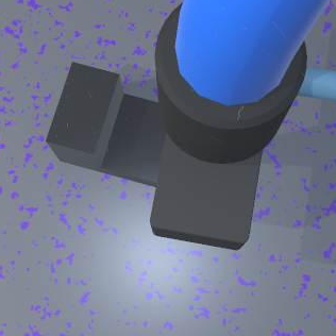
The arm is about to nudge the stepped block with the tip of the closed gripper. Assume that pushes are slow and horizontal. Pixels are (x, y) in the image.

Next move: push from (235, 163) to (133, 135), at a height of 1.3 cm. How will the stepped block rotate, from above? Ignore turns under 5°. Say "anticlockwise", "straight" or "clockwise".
straight
